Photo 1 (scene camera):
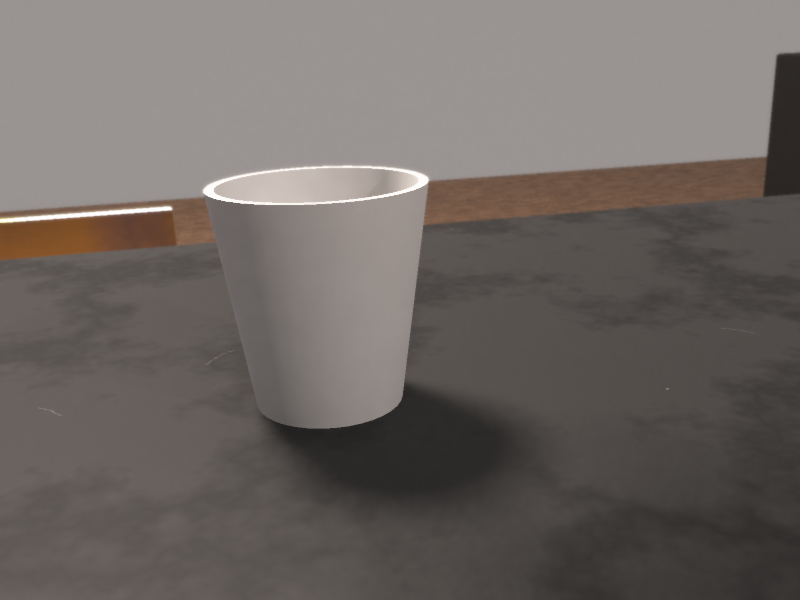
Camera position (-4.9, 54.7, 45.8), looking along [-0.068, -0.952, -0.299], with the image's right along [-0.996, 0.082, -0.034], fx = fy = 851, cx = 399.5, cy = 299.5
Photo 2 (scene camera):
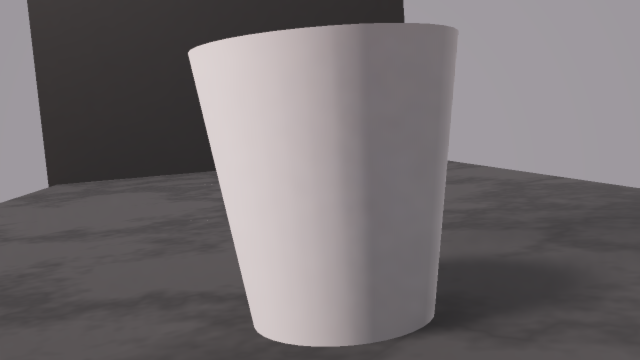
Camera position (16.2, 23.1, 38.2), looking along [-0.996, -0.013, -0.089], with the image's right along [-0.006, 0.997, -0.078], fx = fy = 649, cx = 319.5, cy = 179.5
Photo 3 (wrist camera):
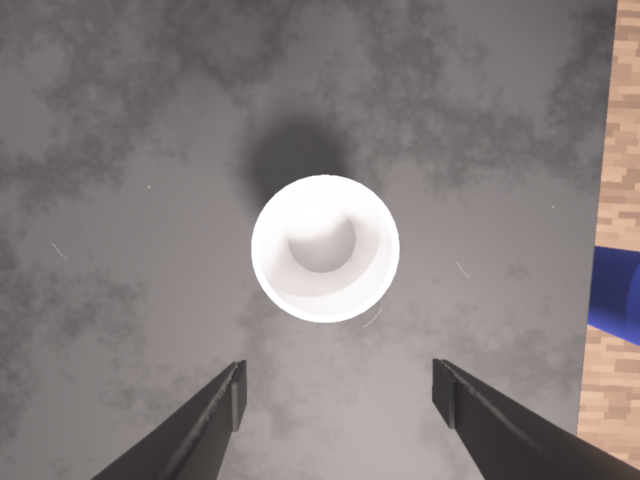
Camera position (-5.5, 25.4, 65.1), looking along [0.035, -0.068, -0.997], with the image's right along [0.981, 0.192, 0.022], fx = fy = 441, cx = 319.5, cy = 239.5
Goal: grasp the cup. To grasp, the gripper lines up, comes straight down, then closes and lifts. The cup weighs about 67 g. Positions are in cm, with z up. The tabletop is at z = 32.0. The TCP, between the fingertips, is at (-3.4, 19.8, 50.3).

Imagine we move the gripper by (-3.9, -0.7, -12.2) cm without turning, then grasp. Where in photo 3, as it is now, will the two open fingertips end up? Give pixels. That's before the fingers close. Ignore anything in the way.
(210, 303) and (314, 303)

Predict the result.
A finger hits the cup on the way in.
